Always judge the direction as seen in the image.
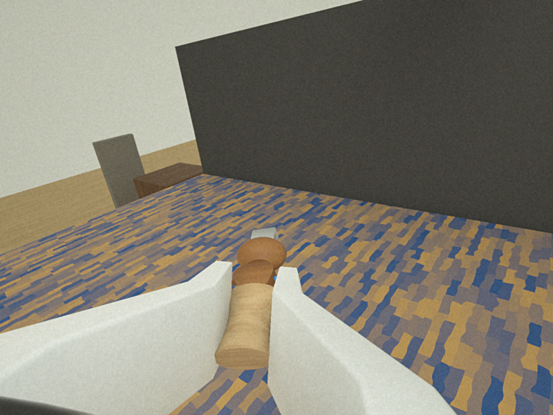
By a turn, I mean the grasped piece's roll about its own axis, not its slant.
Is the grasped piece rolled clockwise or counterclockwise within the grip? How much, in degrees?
15° counterclockwise
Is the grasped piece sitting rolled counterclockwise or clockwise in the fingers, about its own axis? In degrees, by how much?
15° counterclockwise
